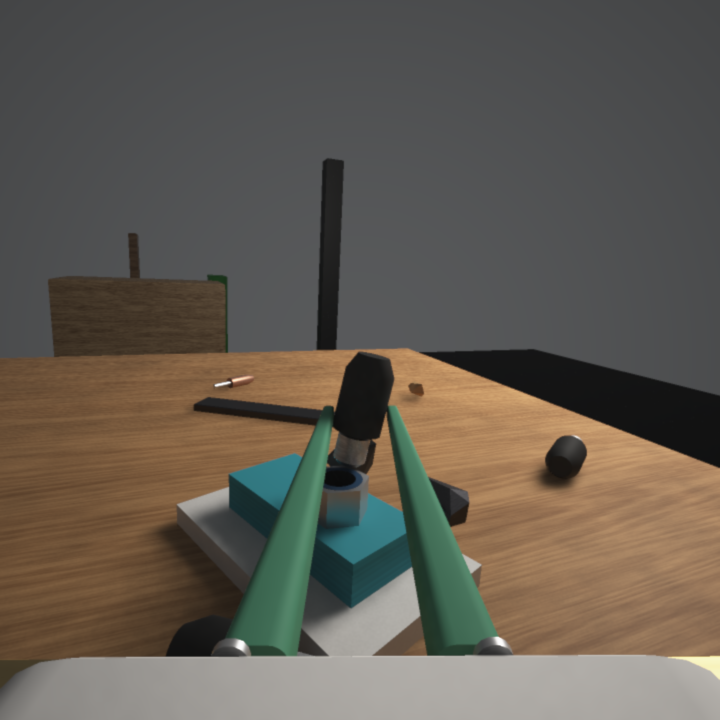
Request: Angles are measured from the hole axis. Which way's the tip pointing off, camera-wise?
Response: Toward the camera.
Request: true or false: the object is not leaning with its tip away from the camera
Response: true
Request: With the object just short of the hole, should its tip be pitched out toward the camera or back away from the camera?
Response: Back away from the camera
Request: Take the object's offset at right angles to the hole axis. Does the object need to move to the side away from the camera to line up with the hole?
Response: No
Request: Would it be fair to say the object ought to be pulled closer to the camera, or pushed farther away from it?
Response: pulled
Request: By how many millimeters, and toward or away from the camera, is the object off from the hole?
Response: 11.8 mm away from the camera.
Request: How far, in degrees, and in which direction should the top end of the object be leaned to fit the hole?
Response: 11° to the left
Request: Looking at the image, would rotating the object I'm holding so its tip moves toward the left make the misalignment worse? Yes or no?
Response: Yes
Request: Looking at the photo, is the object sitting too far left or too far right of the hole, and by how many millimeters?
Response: Too far right, 3.5 mm
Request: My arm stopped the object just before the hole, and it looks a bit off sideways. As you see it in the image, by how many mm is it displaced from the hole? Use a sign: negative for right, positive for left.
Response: -3.5 mm
